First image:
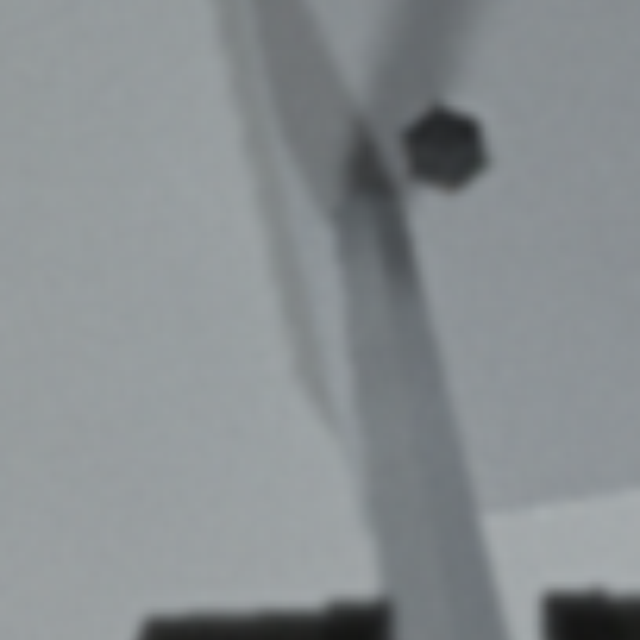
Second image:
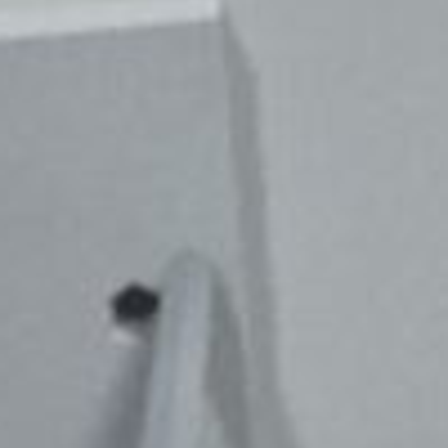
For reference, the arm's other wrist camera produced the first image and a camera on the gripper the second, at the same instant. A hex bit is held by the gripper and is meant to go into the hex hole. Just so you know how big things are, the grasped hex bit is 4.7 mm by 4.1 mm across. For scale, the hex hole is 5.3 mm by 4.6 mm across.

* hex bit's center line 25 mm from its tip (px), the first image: [391, 345]
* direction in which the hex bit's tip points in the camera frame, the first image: [-0.08, -0.27, 0.96]
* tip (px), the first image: [369, 225]
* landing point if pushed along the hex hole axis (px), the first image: [369, 221]

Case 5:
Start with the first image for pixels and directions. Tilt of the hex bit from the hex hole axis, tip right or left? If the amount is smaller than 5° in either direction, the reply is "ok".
ok

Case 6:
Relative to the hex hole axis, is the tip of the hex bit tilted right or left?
left
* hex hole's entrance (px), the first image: [445, 147]
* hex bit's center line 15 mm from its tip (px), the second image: [181, 353]
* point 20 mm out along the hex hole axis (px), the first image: [458, 289]
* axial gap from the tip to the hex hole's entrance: 0.7 mm
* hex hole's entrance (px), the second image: [137, 314]

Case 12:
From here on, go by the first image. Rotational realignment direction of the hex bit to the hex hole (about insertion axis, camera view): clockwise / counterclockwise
counterclockwise

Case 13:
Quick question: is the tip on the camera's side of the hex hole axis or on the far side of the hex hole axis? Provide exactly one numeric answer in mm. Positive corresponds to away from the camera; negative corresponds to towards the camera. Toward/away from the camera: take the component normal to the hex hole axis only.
4.3

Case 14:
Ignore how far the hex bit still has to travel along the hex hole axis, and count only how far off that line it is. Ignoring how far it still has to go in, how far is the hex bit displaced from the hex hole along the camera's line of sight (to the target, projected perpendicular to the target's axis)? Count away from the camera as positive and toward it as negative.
+4.3 mm

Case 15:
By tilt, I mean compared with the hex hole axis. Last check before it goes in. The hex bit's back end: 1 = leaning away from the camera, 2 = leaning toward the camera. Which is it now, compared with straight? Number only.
2

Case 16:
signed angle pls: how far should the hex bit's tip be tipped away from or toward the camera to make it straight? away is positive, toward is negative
-9°
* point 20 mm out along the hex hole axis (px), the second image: [131, 394]
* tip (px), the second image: [190, 271]
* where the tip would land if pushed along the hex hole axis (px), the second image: [190, 268]
